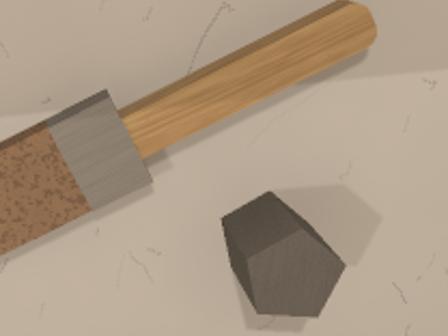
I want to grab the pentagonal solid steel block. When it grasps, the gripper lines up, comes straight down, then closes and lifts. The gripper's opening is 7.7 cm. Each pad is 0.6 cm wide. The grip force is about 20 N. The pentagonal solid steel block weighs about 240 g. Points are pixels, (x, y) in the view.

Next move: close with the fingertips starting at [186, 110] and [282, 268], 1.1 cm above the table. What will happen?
A finger hits the pentagonal solid steel block on the way in.
